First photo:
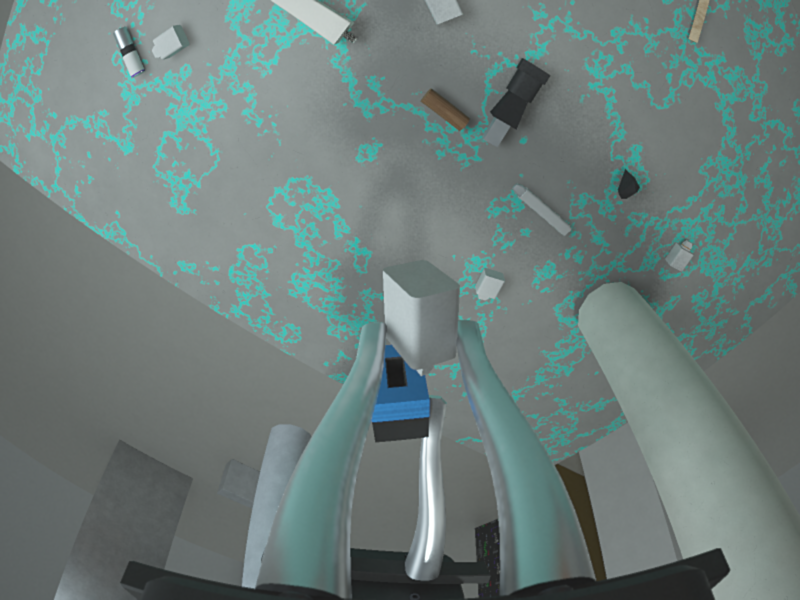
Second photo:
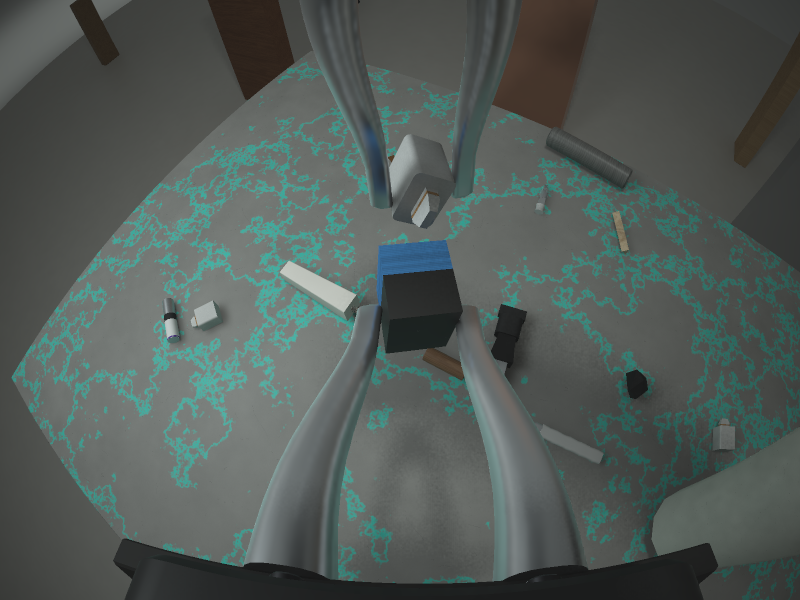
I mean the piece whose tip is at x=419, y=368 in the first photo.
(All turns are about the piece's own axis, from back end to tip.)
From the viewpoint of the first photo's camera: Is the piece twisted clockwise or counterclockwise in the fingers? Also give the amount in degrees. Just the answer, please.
Counterclockwise, 27 degrees
